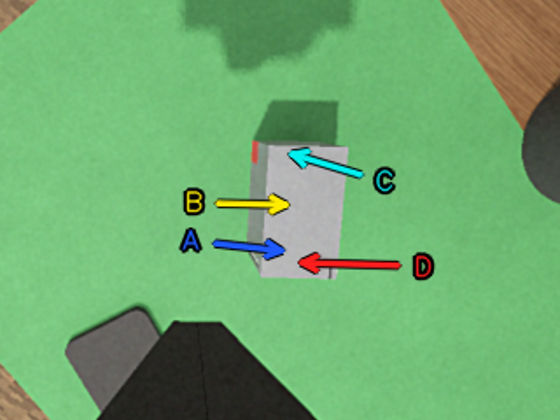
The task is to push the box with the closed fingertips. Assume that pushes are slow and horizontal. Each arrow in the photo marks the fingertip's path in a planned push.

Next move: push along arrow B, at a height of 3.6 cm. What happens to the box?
It slides along with almost no turn.
